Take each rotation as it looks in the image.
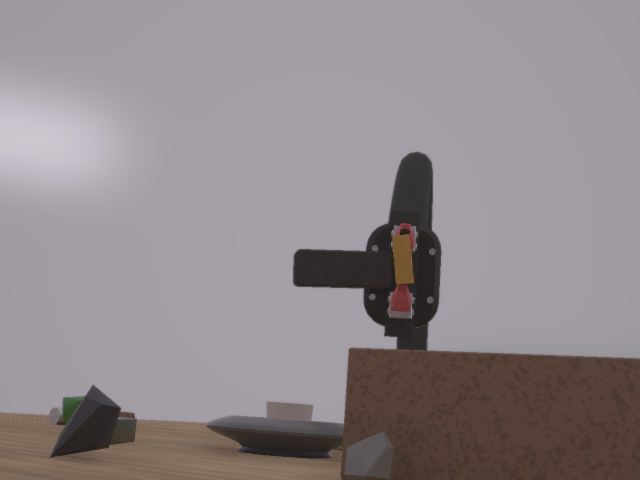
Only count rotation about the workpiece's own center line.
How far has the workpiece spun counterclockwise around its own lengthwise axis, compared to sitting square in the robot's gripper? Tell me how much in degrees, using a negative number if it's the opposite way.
+8
